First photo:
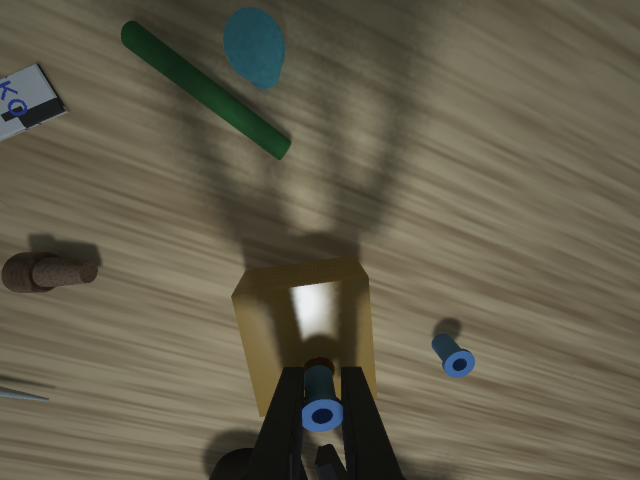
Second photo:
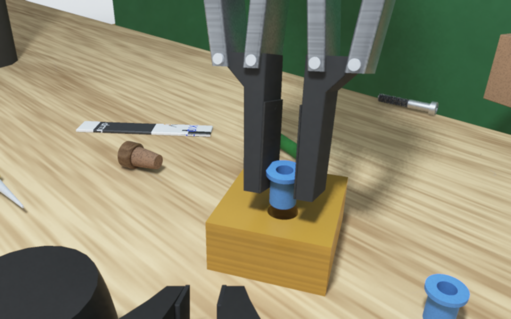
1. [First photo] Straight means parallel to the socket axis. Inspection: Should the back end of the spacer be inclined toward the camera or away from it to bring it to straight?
The back end should be inclined 4° toward the camera.
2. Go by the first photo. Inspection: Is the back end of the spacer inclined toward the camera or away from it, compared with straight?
The back end is inclined 4° away from the camera.
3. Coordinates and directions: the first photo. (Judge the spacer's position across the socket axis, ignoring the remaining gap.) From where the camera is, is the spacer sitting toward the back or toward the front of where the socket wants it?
front
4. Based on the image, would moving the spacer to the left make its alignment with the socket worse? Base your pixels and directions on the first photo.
Yes
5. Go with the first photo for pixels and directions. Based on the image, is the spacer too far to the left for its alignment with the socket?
Yes
